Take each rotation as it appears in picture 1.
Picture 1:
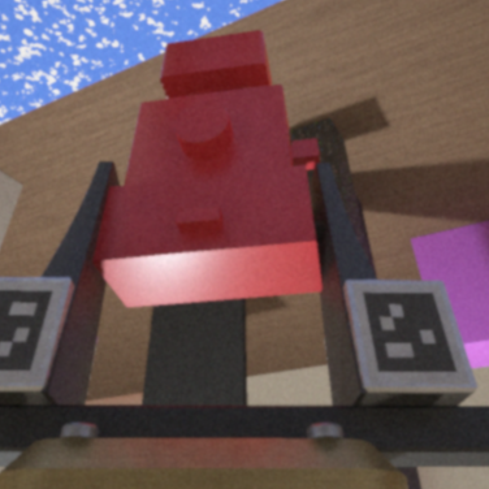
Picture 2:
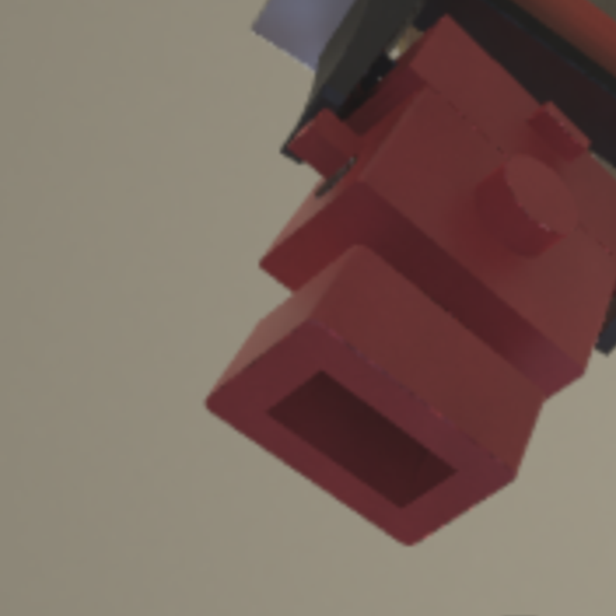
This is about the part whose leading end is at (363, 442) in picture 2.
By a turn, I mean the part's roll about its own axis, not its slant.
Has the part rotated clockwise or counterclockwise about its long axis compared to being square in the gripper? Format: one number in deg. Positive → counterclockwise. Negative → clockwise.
+11
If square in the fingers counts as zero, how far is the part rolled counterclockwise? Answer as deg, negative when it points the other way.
+11
